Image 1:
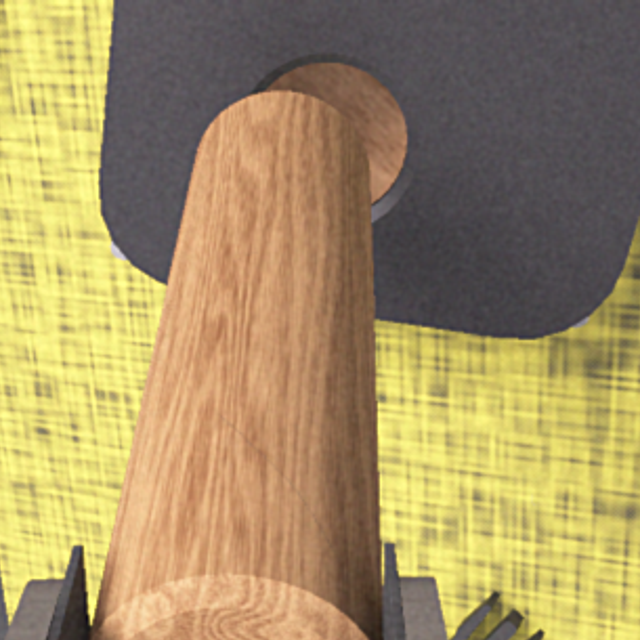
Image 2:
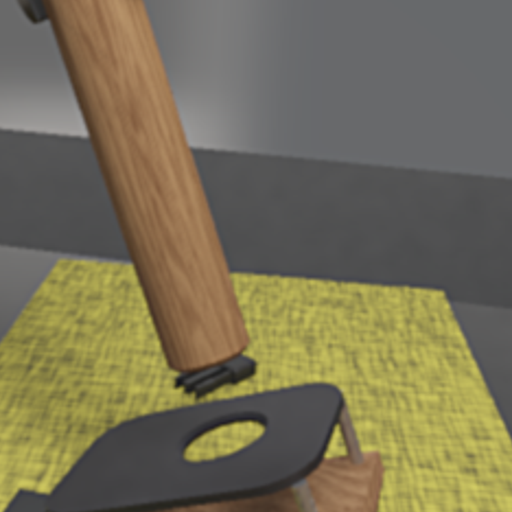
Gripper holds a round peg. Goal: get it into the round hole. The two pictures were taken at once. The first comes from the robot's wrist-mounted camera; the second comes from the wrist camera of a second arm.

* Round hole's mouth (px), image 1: (326, 146)
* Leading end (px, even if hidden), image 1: (282, 172)
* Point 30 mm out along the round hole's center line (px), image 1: (327, 206)
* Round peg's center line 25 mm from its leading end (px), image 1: (276, 240)
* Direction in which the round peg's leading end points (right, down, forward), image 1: [0.02, -0.58, 0.82]
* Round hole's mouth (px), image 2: (221, 435)
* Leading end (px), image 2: (210, 358)
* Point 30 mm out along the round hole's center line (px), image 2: (191, 354)
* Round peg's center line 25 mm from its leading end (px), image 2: (186, 284)
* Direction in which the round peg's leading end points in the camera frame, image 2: [0.31, 0.93, 0.22]
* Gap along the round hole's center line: 29 mm
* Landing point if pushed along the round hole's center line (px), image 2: (239, 437)
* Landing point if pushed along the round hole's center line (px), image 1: (286, 117)
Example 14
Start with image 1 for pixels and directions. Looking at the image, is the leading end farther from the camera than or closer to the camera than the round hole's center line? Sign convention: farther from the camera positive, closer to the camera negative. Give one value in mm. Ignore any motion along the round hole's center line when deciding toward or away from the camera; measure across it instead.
-5
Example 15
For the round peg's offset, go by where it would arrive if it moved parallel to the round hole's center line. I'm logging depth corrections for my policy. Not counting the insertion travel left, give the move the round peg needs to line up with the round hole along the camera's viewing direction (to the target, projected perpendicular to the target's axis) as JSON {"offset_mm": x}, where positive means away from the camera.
{"offset_mm": 5}
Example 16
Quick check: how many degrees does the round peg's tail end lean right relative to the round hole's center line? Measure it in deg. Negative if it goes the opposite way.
-1
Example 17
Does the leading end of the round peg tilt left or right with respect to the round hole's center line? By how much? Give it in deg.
1° right
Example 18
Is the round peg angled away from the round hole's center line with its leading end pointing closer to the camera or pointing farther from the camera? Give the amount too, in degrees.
4° closer
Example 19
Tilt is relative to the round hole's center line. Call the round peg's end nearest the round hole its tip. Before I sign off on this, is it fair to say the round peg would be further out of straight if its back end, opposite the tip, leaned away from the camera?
Yes
